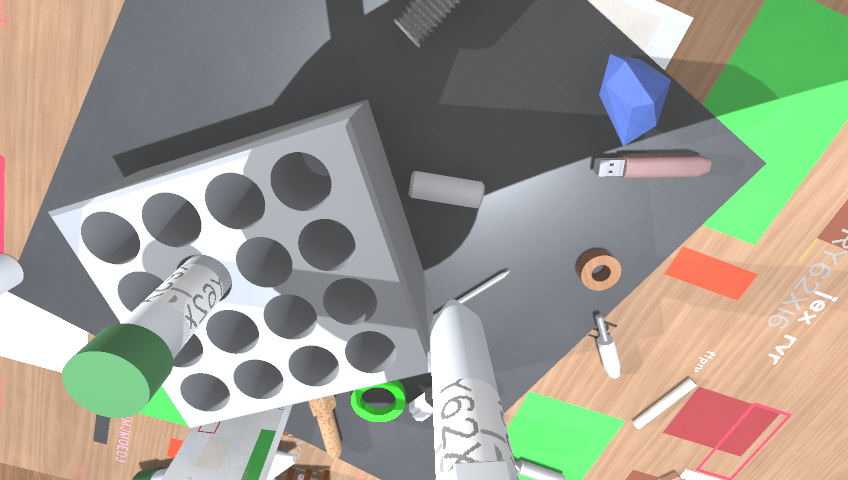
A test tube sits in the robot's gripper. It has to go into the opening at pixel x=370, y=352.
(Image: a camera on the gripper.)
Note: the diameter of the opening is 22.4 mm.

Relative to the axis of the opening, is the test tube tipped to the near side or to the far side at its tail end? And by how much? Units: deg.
0°
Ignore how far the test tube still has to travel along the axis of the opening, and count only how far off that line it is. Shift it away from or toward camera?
Away
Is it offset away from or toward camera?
Toward
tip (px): (452, 304)
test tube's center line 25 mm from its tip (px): (458, 342)
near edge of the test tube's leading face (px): (453, 299)
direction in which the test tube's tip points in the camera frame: [0.01, -0.40, 0.92]
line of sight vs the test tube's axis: 32°
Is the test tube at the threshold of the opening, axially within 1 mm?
no
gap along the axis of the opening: 0.0032 m
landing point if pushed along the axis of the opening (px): (452, 300)
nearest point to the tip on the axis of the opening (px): (370, 357)
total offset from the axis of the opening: 0.0434 m
